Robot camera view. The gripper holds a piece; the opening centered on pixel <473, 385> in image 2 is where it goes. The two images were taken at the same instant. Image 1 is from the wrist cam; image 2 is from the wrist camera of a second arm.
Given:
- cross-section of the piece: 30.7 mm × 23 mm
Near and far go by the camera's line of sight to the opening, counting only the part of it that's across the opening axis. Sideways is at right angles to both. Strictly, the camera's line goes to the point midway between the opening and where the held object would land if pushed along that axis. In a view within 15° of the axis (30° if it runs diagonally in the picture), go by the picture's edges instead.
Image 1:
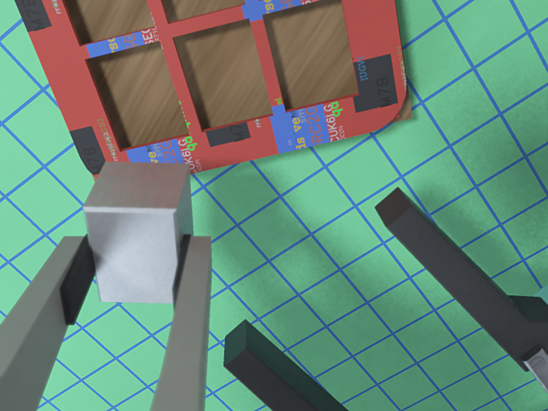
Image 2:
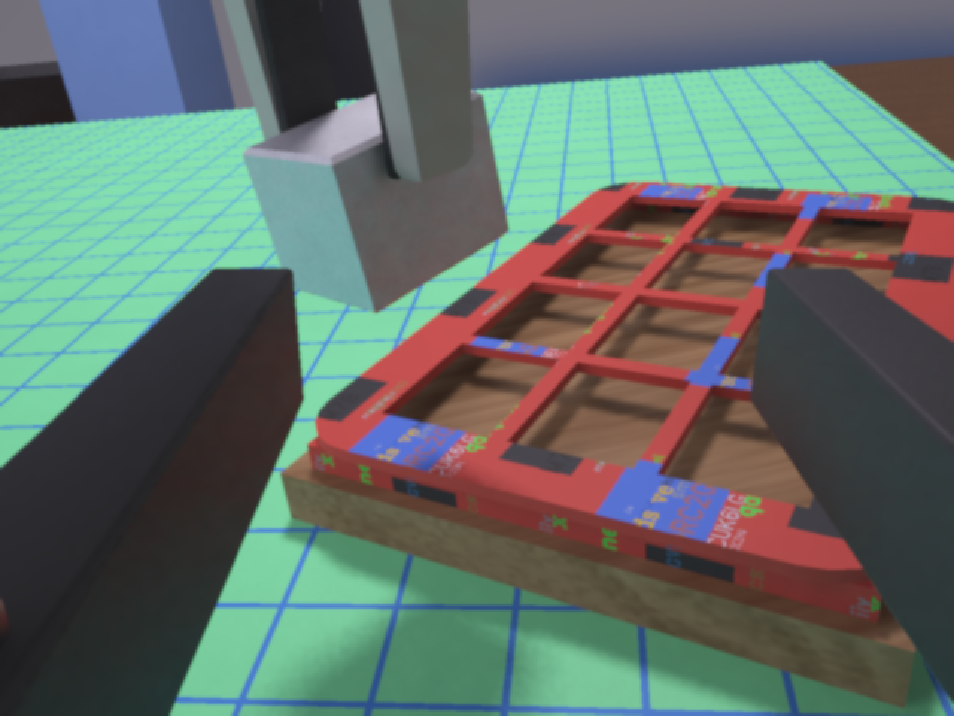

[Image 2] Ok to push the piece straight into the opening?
Not yet. Swing the piece's rear end 5.7° right, pivoting on its leading end. Twist it 14.4° counterclockwise, as seen from its rear end. Move the piece 10 mm right and 20 mm away from the camera. Then push it straight in.
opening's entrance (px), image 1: [138, 98]
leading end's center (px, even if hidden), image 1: [152, 207]
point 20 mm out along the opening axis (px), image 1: [127, 119]
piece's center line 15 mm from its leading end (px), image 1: [142, 238]
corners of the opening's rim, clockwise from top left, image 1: [84, 59], [159, 40], [190, 135], [120, 151]
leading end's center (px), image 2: [400, 262]
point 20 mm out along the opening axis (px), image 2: [462, 297]
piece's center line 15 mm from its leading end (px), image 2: [377, 177]
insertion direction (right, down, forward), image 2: [0.10, 0.88, 0.46]
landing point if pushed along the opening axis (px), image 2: [428, 444]
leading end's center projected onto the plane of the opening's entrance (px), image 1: [168, 158]
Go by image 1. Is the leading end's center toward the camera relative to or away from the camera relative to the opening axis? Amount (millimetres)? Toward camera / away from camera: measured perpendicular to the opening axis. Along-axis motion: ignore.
15 mm away
